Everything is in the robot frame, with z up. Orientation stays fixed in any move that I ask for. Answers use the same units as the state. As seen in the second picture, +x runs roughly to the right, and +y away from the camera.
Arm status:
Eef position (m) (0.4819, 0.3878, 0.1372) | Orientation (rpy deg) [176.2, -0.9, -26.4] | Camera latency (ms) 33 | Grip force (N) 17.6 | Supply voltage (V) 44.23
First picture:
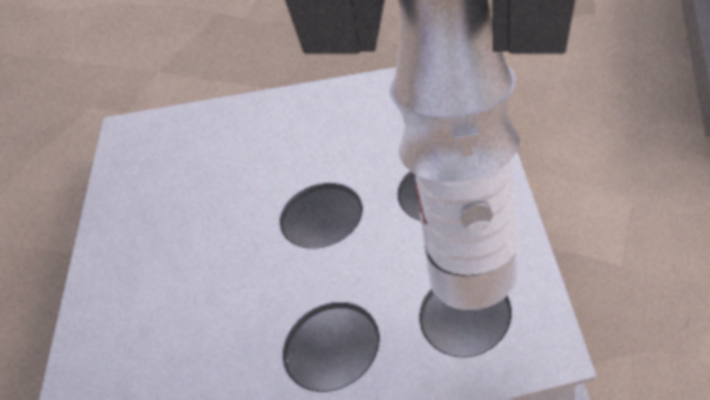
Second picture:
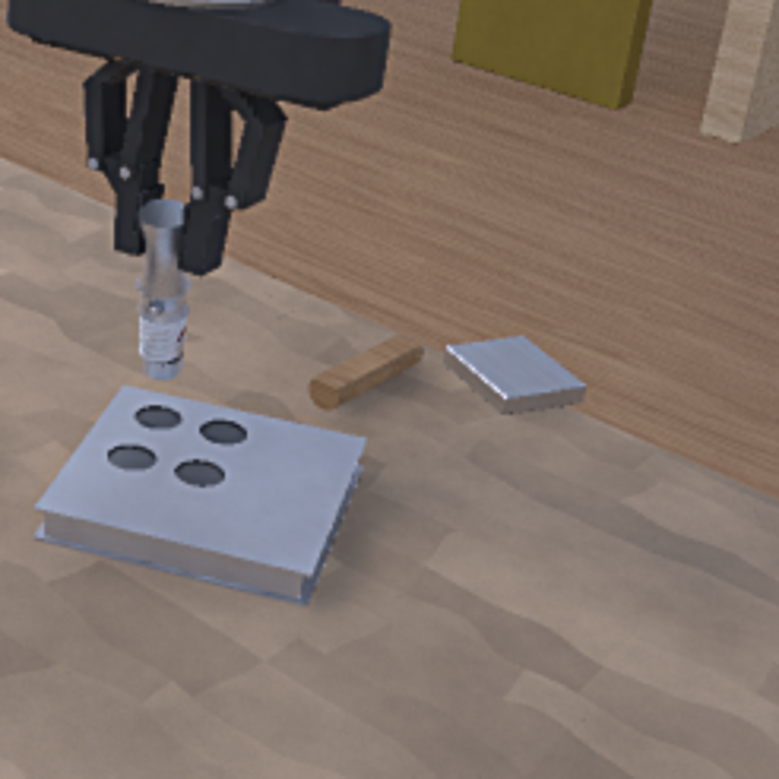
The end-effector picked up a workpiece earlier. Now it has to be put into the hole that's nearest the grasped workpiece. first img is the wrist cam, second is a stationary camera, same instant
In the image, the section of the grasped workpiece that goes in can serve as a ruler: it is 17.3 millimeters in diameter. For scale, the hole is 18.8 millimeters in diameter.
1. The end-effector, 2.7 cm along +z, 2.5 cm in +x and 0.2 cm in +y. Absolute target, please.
(0.5069, 0.3898, 0.1642)
